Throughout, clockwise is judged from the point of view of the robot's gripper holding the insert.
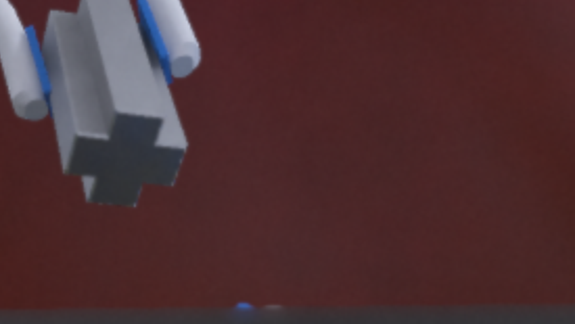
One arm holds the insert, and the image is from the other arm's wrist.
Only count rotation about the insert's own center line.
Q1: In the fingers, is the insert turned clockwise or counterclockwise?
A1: counterclockwise
